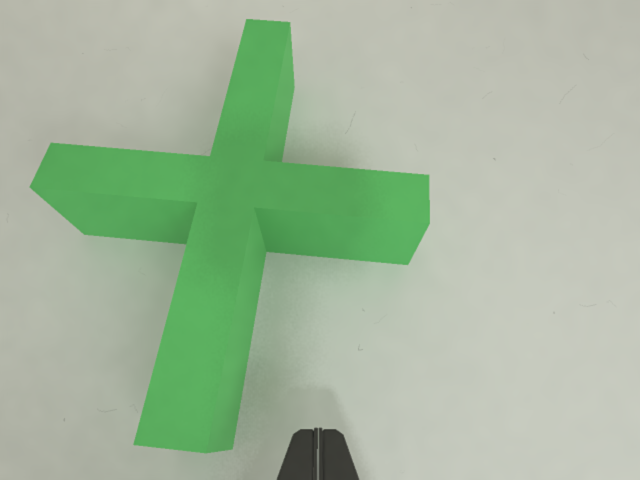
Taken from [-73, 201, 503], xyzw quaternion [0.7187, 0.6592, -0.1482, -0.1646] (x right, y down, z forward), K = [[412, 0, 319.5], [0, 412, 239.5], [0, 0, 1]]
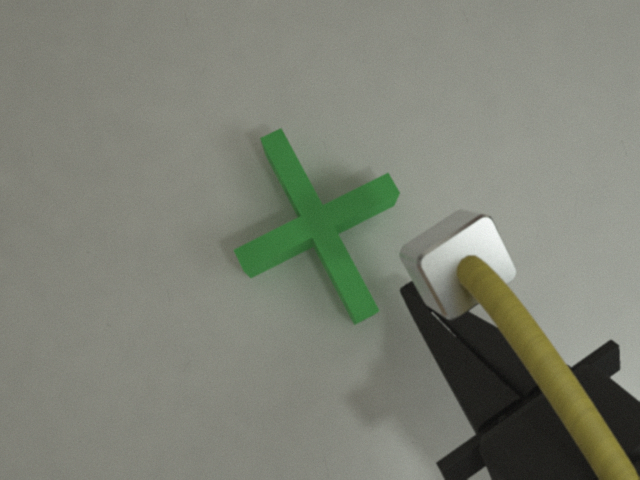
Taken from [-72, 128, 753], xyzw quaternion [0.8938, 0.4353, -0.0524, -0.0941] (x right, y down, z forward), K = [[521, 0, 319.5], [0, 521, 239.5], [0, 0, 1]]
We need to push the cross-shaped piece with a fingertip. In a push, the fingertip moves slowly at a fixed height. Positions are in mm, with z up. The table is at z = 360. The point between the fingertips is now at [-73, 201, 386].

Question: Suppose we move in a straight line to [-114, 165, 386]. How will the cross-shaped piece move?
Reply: It slides, and turns clockwise by about 15° (seen from above).
